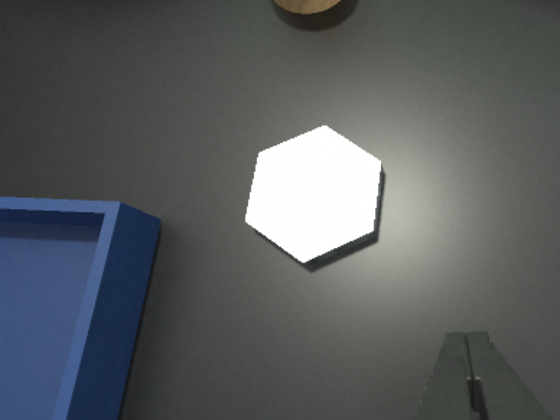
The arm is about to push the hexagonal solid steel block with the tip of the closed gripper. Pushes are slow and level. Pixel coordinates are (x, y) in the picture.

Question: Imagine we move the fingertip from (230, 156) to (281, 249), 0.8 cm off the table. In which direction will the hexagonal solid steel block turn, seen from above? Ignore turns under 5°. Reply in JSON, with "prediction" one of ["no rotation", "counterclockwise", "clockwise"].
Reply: {"prediction": "counterclockwise"}
